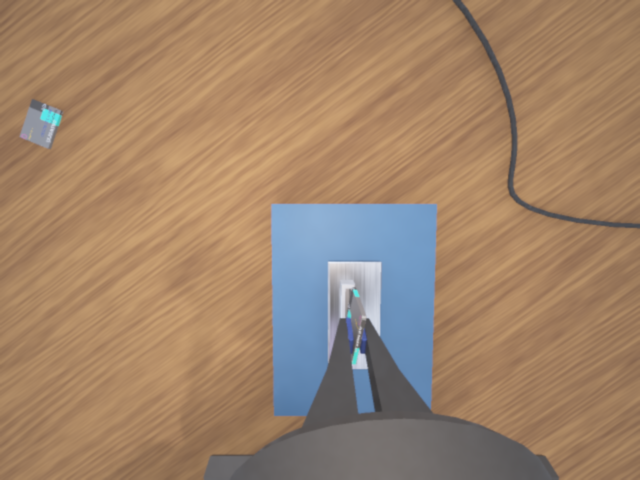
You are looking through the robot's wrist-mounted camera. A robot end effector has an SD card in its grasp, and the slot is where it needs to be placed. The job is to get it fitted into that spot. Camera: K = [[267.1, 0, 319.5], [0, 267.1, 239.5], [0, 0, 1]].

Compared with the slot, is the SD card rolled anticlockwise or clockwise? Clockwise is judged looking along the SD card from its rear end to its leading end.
Clockwise
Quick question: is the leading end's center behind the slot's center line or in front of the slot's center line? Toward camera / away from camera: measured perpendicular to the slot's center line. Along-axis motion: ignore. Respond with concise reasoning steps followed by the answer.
Leading end at (349, 307), slot at (348, 307)
Gap along the axis ≈ 27.0 mm
Pushed straight in, it lands at (345, 293)
Its miss has a component of 14.0 px toward the viewer
Scale that way ≈ 1.5 px/mm
Offset = 14.0 / 1.5 = 9.3 mm
Final answer: In front
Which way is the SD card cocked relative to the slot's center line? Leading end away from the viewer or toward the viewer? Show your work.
If it were straight, the SD card would be seen about 19° from end-on
It's seen about 28° from end-on
Its rear end leans 28 - 19 = 9° away from the viewer, so its leading end points toward the viewer
Final answer: Toward
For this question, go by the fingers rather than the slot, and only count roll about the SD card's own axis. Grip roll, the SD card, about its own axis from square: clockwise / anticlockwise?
Clockwise
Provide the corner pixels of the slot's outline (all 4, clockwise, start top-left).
(345, 288), (351, 288), (350, 326), (345, 326)
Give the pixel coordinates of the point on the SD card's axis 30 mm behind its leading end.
(358, 338)
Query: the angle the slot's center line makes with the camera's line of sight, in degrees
19°
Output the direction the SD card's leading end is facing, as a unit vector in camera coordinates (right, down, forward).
[-0.02, -0.22, 0.98]
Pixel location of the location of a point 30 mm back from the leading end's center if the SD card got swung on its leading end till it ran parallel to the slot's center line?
(357, 328)
